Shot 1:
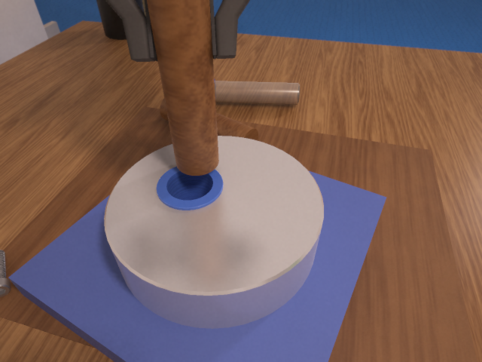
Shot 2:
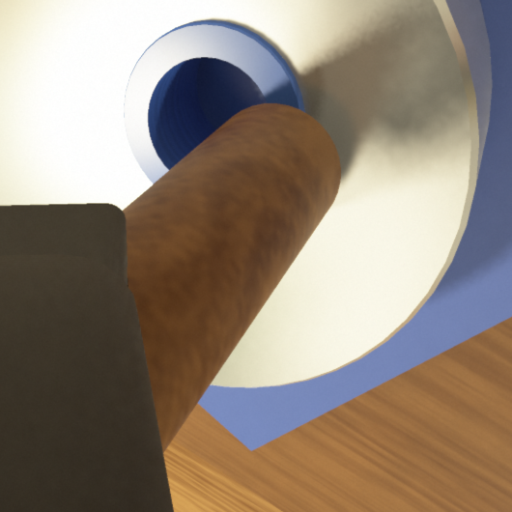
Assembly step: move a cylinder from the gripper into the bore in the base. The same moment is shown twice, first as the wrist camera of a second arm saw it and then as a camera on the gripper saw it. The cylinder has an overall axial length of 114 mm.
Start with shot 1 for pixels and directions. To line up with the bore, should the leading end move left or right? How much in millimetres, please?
Left, 6.9 mm
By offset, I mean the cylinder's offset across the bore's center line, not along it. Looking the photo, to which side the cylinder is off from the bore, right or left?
Right
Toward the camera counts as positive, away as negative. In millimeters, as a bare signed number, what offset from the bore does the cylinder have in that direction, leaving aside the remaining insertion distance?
-16.9
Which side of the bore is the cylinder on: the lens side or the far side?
the far side
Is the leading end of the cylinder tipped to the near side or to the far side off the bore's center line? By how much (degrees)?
Far side, 3 deg
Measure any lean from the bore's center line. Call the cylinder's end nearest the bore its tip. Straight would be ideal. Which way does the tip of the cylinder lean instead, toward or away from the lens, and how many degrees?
Away from the lens, 3°
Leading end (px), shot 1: [197, 161]
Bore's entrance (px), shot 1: [189, 183]
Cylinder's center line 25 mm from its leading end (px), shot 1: [194, 131]
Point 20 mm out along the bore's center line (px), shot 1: [186, 159]
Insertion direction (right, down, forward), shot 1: [0.00, 0.74, 0.67]
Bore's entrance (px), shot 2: [207, 128]
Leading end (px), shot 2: [272, 172]
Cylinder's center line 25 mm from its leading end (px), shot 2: [225, 224]
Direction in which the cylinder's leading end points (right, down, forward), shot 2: [0.51, -0.58, 0.64]
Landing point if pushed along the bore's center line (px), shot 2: [278, 163]
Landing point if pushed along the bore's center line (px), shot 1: [198, 166]
